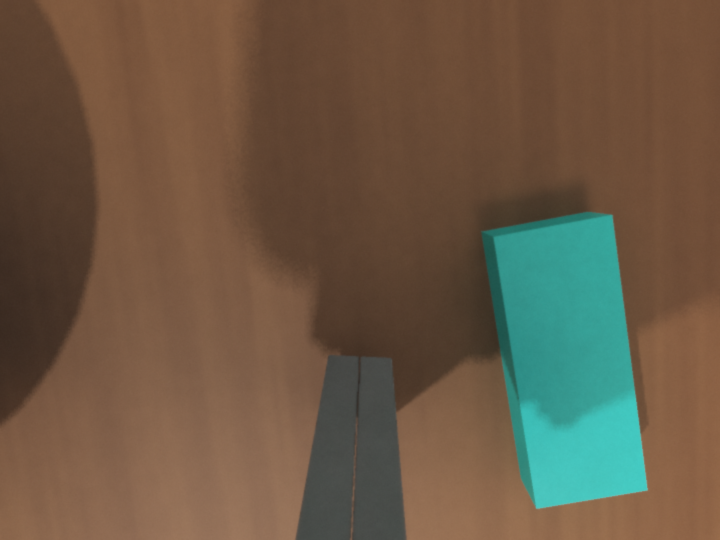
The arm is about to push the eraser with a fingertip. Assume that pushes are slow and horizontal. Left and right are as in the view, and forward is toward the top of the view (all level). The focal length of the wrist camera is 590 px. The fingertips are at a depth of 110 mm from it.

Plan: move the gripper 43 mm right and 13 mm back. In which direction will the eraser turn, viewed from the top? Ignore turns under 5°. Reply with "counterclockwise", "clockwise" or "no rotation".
counterclockwise

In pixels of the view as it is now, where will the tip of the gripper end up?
(586, 464)

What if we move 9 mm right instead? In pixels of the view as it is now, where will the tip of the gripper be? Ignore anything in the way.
(404, 395)

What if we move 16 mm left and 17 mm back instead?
(274, 482)

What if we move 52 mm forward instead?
(357, 110)
